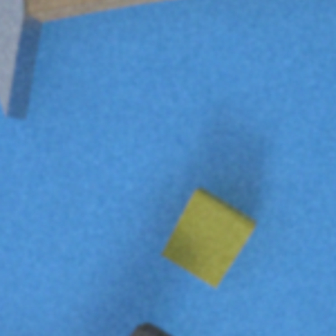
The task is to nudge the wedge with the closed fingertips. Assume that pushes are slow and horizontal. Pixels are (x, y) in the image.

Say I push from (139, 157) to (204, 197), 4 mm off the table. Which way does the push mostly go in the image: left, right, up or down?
right

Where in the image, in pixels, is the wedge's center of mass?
(212, 230)

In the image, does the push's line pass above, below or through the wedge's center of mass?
Above it

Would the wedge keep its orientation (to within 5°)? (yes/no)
no
